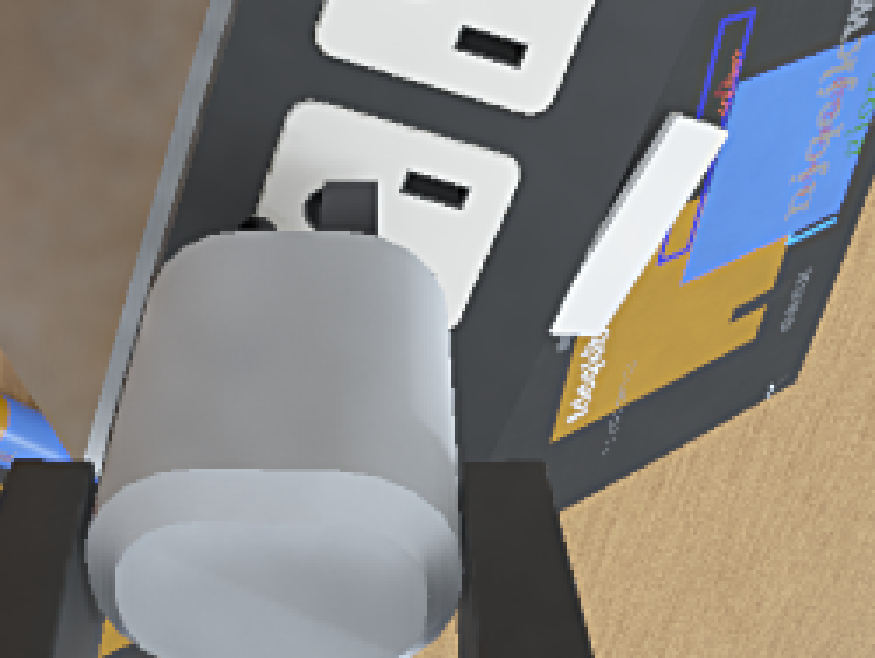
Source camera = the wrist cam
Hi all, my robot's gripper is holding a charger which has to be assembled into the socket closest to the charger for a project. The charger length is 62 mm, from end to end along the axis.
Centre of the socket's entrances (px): (377, 223)
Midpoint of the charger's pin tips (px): (307, 231)
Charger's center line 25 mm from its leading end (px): (295, 350)
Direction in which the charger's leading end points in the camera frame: [0.01, -0.50, 0.87]
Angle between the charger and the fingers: 3°
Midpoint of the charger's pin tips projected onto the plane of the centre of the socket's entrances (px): (307, 222)
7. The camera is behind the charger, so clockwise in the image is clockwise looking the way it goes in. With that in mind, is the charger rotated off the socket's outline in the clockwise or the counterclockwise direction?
It's rotated off in the counterclockwise direction.
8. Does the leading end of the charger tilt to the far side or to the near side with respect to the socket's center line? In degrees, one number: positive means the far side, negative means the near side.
1
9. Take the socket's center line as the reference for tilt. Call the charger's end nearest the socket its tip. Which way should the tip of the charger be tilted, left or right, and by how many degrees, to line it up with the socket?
Left, 2 degrees
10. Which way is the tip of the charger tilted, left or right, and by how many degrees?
Right, 2 degrees
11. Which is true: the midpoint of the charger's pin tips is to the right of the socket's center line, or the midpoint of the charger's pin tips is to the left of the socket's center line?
Left
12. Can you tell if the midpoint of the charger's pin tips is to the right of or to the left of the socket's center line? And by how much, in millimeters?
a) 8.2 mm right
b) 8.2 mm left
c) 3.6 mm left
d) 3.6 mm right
b
